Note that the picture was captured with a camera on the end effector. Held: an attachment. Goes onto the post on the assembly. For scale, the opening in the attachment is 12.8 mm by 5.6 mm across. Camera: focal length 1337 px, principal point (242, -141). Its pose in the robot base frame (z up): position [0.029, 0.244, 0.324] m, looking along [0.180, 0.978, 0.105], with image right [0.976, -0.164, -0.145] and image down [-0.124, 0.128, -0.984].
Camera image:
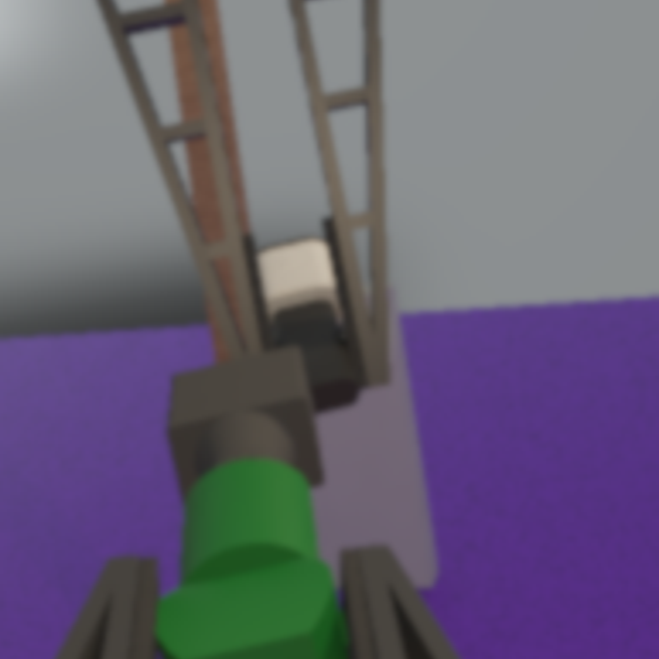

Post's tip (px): (322, 398)
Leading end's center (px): (243, 399)
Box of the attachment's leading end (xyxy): [169, 343, 317, 454]
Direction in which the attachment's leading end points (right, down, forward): [-0.01, -0.02, 1.00]
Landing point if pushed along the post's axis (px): (243, 392)
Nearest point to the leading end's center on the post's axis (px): (323, 405)
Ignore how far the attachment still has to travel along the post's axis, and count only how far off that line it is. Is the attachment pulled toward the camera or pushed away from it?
pulled
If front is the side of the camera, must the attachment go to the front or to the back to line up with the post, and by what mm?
To the back, 3.1 mm.
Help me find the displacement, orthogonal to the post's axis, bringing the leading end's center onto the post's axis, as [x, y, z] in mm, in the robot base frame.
[11.9, -1.3, -2.9]
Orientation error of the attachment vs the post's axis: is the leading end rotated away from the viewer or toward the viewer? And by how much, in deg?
1 degree away
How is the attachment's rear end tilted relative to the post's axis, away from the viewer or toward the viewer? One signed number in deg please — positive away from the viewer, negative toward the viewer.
-1
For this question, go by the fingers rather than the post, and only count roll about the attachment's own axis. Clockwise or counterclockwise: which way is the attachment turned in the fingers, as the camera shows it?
counterclockwise
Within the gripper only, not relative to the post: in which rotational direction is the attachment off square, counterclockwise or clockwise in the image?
Counterclockwise
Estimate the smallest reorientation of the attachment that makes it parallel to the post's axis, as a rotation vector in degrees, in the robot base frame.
[1, 0, 1]
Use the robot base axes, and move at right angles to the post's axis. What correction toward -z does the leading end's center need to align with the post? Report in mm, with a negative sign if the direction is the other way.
+2.9
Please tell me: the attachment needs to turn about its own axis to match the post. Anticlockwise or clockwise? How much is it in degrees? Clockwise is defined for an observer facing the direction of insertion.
0 degrees
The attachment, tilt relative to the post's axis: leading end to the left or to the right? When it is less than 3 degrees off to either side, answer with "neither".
neither
